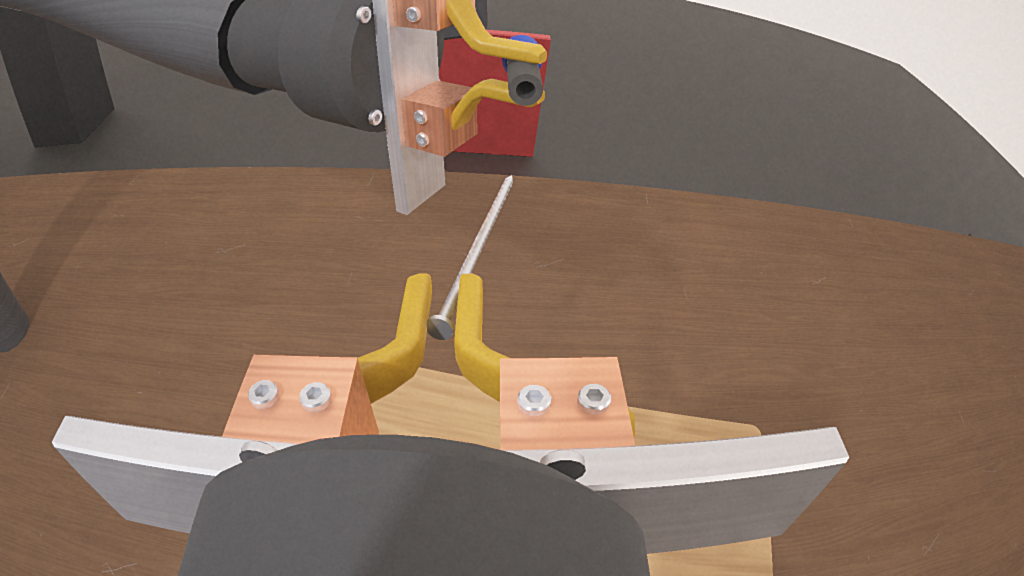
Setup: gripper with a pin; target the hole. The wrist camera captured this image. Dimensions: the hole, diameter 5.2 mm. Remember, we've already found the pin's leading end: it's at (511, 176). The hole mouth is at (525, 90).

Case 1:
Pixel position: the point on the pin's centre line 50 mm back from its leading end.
(464, 275)
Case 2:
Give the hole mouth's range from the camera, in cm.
14.3 cm
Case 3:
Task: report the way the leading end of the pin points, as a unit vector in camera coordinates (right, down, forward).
[0.19, -0.58, 0.79]
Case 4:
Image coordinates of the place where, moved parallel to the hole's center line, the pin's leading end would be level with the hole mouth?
(511, 172)
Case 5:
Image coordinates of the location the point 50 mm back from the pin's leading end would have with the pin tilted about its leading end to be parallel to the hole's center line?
(516, 298)
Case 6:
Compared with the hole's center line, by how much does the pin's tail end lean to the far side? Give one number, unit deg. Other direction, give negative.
-7
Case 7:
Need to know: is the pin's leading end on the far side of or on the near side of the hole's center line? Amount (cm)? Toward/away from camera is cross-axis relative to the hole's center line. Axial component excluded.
far side, 2.5 cm
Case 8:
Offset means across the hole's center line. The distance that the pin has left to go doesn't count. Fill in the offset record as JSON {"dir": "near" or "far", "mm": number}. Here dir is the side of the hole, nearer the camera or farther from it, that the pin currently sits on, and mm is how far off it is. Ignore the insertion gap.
{"dir": "far", "mm": 25}
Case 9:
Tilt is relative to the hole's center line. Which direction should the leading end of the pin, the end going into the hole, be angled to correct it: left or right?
left
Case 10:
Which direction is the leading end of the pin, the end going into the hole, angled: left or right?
right
